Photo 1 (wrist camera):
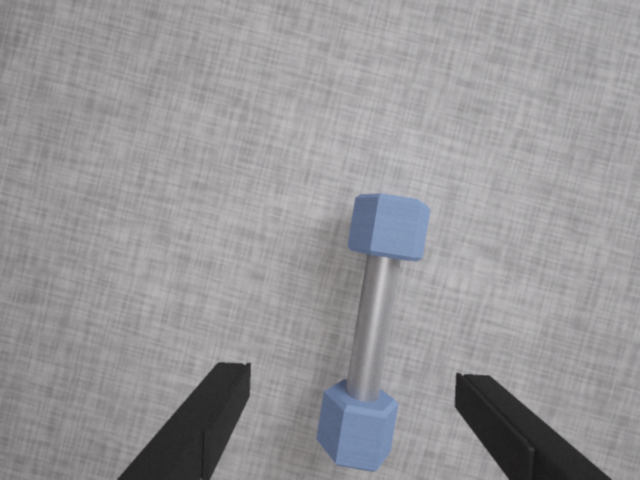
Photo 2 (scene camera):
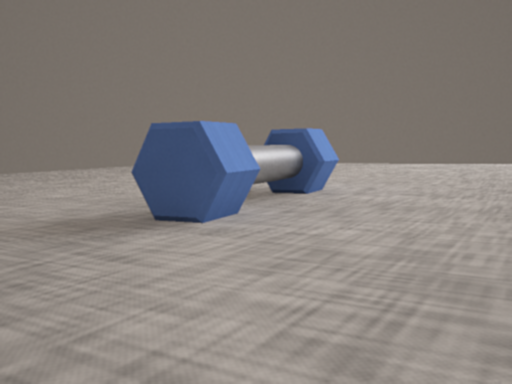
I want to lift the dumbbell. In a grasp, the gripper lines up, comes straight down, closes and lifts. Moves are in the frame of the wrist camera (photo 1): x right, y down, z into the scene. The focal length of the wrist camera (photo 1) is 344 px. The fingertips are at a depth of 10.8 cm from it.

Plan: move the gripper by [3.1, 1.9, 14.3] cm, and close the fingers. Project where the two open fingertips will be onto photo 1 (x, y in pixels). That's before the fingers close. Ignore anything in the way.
[332, 326] and [420, 330]

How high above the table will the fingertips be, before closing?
1.8 cm

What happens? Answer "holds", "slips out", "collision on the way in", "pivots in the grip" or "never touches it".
holds
